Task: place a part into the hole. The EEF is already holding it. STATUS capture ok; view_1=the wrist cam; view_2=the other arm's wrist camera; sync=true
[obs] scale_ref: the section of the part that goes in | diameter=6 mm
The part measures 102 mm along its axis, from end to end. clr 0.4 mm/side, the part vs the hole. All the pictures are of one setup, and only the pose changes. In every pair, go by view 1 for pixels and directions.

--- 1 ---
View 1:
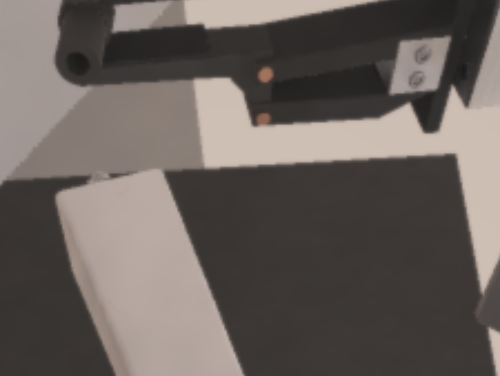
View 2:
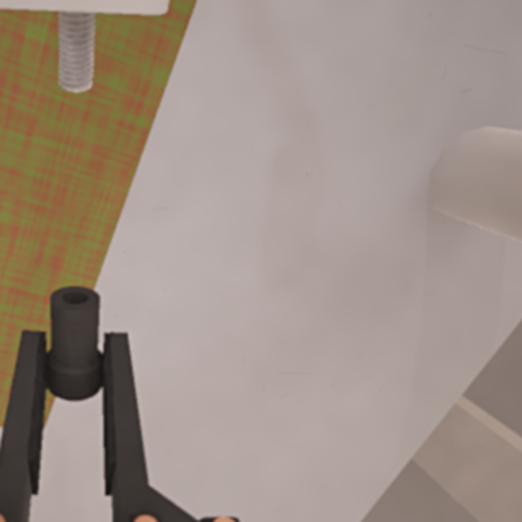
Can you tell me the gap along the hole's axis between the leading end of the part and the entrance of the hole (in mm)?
48.9 mm

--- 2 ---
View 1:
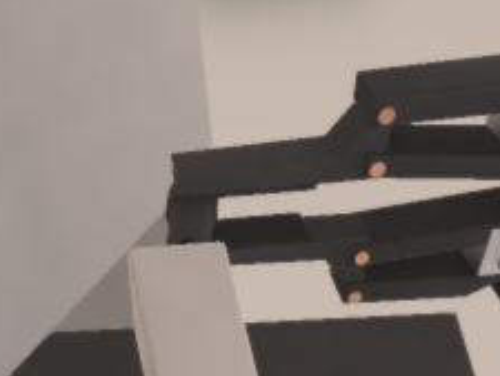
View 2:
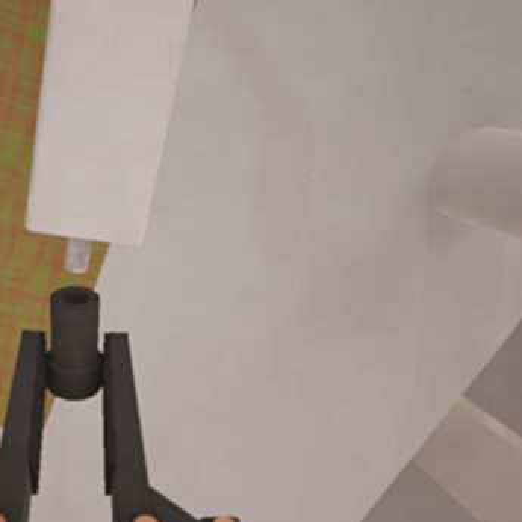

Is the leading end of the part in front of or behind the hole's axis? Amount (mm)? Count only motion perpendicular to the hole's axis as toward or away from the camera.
behind, 0.6 mm

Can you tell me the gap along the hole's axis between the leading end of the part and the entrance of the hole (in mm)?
6.6 mm
